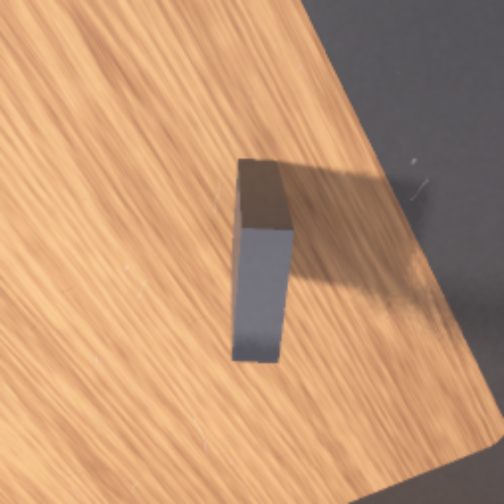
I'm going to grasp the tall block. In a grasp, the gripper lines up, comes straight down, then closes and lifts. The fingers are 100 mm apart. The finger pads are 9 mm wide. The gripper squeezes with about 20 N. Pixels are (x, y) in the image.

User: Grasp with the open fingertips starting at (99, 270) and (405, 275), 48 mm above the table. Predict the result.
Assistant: It's held firmly, and lifts cleanly.
